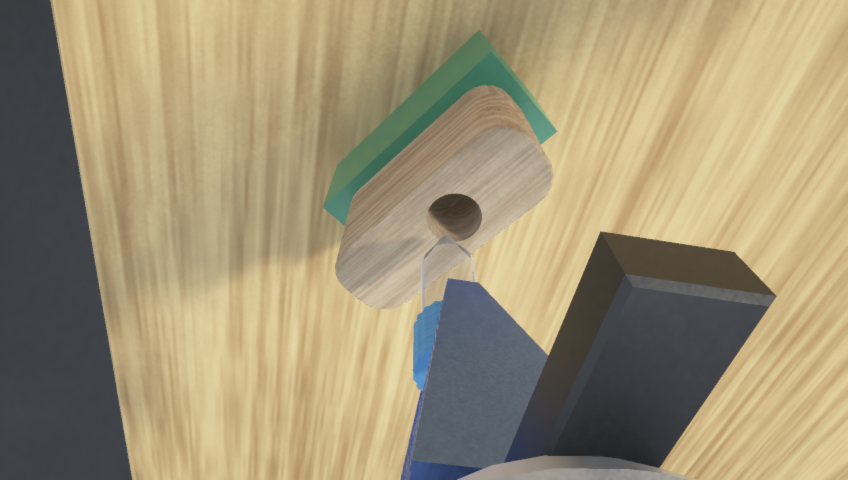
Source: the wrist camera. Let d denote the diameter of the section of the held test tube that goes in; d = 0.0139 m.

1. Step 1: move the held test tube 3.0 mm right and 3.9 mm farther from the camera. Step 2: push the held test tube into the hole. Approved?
No. That move goes the wrong way. Move the held test tube 3.0 mm right and 3.9 mm closer to the camera. Then push it straight in.
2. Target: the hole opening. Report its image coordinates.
(454, 218)
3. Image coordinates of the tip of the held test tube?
(445, 241)
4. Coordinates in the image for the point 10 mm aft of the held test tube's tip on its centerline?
(447, 260)
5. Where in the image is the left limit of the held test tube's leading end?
(439, 241)
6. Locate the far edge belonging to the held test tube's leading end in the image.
(446, 246)
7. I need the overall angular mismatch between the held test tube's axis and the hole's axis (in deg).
0
